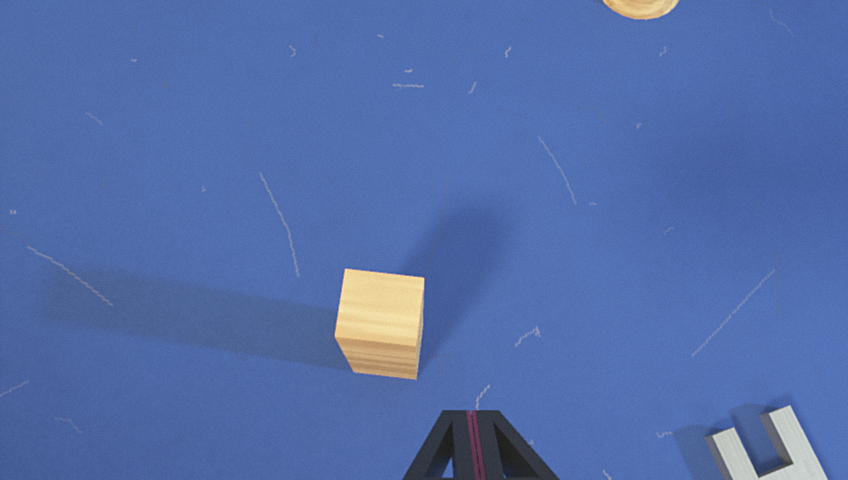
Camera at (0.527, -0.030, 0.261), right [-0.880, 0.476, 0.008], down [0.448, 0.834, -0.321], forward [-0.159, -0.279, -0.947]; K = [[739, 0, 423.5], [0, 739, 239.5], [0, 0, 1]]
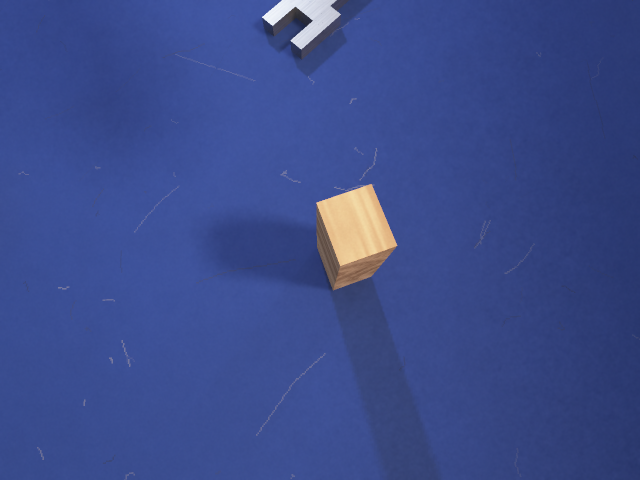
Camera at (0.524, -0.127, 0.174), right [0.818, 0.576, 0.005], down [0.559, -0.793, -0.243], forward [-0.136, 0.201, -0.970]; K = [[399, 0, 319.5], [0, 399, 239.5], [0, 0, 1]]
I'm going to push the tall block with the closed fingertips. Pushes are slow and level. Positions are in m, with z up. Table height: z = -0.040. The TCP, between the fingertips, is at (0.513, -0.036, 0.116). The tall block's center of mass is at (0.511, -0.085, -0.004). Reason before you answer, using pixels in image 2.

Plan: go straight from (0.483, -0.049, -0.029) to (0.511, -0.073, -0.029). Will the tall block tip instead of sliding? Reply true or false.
Center of mass: (348, 246)
Path: (338, 176) to (356, 239)
The push is 0.011 m up, and the edge of the base is 0.015 m past the center of mass.
Tipping takes table friction over about 1.4, and most tables have less.
Answer: false
